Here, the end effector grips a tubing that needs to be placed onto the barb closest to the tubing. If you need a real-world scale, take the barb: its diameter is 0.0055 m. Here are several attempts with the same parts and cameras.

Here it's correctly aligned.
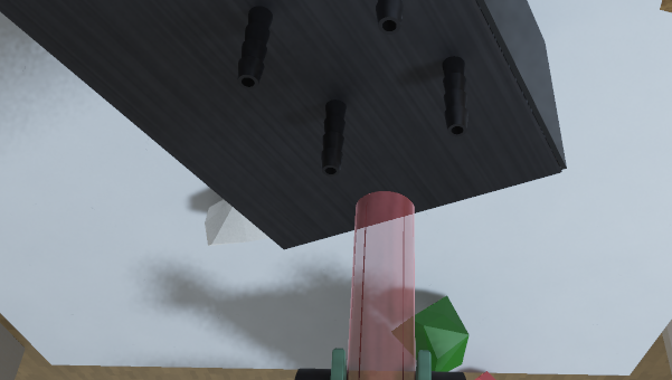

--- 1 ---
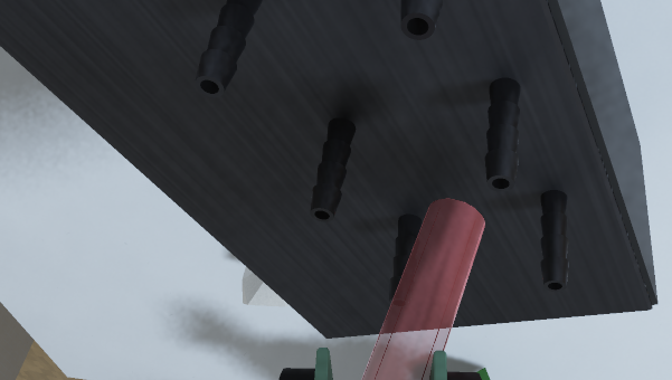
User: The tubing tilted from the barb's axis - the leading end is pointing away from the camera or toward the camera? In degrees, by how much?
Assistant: away, 1 degree

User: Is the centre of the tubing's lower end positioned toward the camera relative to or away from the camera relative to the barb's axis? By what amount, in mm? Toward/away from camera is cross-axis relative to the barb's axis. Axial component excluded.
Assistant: toward, 1 mm

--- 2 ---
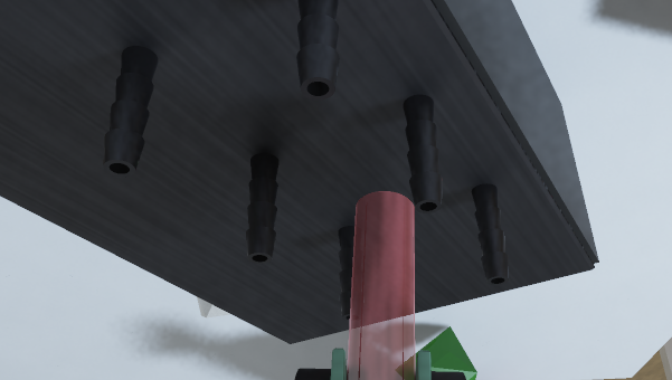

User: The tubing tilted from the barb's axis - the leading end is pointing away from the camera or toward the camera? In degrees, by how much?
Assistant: away, 4 degrees

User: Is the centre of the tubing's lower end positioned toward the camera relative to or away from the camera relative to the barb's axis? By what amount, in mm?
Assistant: toward, 5 mm

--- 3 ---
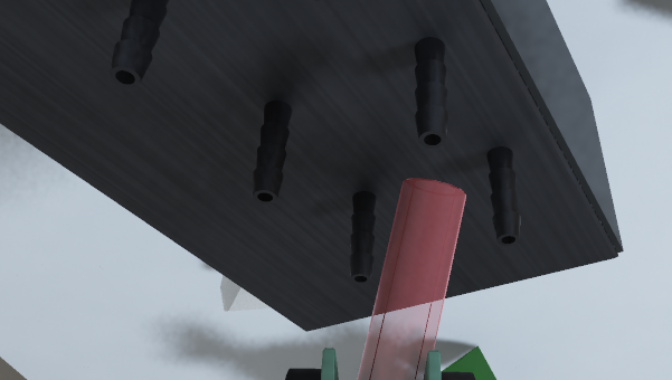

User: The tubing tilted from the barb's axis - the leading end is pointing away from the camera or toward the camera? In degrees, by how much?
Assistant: toward, 23 degrees

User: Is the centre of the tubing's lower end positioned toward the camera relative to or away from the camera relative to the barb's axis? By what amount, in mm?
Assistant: toward, 7 mm

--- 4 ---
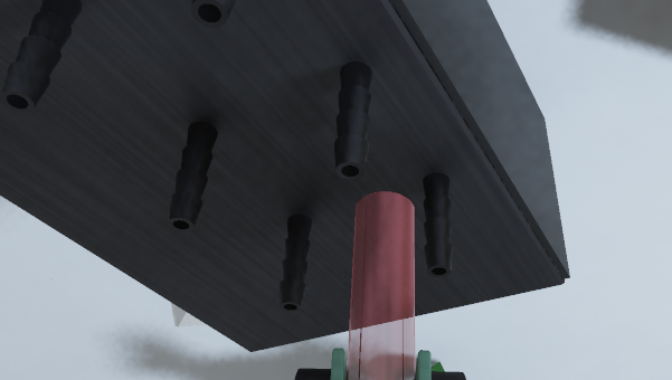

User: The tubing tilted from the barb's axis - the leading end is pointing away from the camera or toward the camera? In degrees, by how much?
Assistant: 0 degrees

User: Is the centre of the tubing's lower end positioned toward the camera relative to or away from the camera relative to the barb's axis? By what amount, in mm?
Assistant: away, 4 mm
